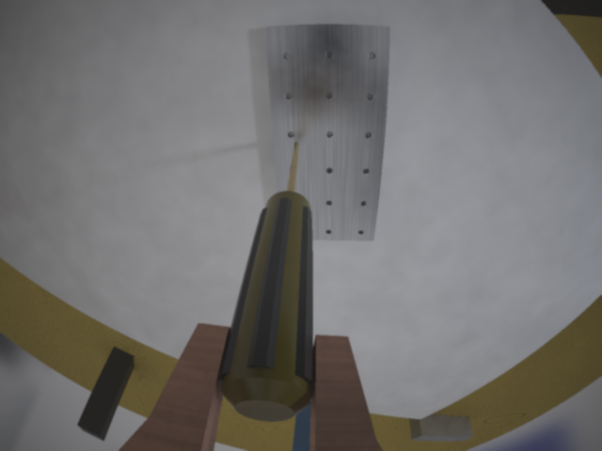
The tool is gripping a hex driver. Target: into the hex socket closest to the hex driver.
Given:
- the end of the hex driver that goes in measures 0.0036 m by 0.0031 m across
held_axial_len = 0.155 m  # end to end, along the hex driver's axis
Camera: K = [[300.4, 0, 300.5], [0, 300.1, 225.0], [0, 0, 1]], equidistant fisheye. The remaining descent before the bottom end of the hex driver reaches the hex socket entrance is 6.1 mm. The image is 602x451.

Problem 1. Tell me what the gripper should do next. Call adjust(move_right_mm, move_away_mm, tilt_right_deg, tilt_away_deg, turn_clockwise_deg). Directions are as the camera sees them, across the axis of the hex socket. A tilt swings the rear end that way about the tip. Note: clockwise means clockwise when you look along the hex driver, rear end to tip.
adjust(-5.4, -2.4, -2, 3, -6)

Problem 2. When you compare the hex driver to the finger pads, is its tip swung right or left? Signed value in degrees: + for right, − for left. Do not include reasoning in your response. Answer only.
0

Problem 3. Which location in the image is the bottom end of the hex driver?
(297, 143)

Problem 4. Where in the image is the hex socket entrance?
(290, 134)

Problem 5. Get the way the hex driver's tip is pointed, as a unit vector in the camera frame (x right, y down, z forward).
[0.03, -0.54, 0.84]

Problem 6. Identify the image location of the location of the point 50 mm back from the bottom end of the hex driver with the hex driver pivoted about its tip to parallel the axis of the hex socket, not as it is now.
(287, 179)

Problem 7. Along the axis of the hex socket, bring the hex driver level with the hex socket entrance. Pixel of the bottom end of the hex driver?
(298, 140)
